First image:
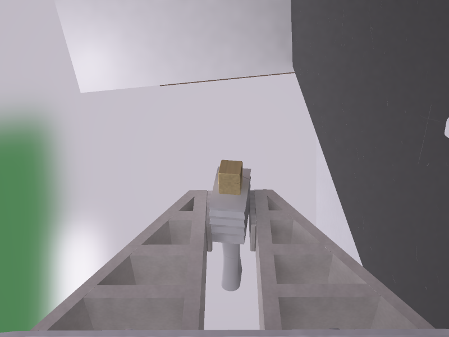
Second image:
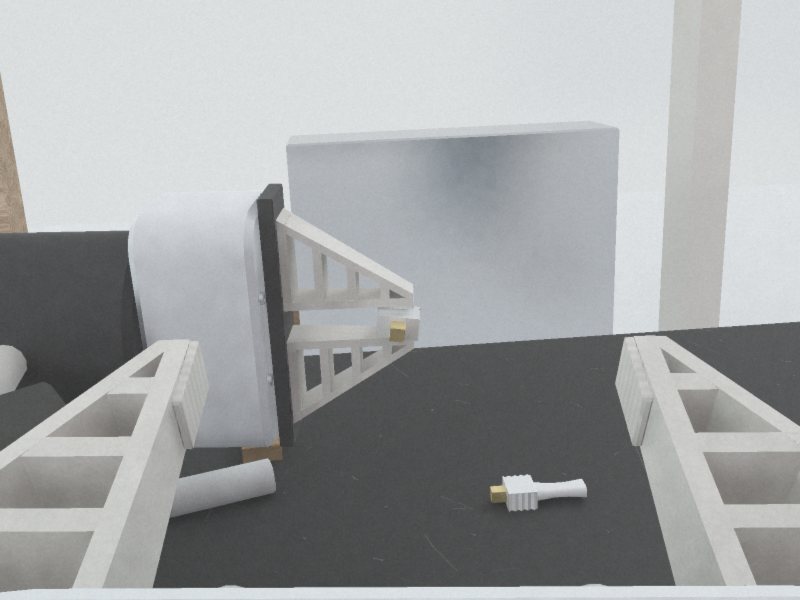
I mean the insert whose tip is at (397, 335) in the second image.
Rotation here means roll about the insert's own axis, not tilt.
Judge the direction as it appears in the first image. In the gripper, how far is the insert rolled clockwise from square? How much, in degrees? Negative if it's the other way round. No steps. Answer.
7

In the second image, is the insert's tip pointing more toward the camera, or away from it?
toward

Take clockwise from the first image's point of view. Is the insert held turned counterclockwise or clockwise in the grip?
clockwise
